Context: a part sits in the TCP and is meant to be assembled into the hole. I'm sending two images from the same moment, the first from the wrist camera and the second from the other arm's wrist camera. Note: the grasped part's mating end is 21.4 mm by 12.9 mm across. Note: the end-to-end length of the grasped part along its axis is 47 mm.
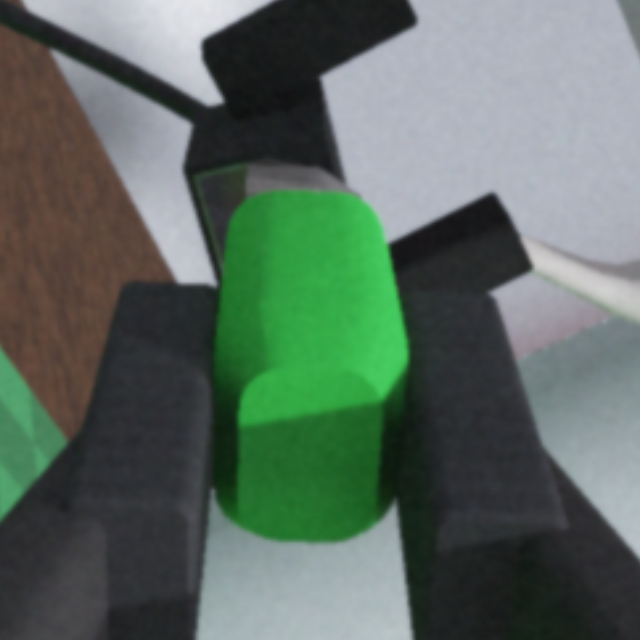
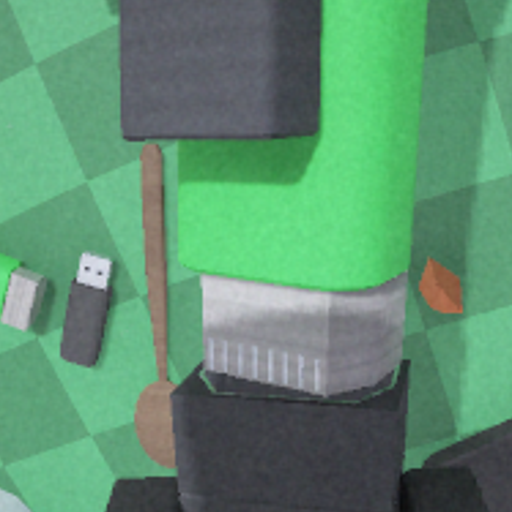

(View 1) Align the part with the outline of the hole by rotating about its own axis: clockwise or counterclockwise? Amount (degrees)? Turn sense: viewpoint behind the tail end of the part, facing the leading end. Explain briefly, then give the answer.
Across its leading end, its midline runs from (245, 253) to (357, 256)
Matched to the hole, that would run from (247, 267) to (356, 241)
So it's rolled about 16° clockwise
So: 16° counterclockwise
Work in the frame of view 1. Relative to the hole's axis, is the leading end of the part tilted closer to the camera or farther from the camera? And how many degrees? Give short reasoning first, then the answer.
If it were straight, the part would be seen about 23° from end-on
It's seen about 21° from end-on
Its tail end leans 23 - 21 = 2° closer to the camera, so its leading end points farther from the camera
So: 2° farther
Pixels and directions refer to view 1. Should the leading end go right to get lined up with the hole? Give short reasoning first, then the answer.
Leading end at (301, 254), hole at (279, 251)
Gap along the axis ≈ 2.2 mm
Pushed straight in, it lands at (301, 247)
Its miss has a component of 21.6 px right
Scale that way ≈ 8.57 px/mm
Offset = 21.6 / 8.57 = 2.5 mm
So: no
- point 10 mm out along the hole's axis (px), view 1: (278, 287)
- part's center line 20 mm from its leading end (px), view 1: (304, 326)
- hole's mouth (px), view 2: (296, 375)
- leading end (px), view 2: (291, 364)
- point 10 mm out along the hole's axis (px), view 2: (296, 292)
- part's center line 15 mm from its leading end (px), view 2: (294, 234)
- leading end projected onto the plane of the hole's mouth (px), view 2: (291, 383)
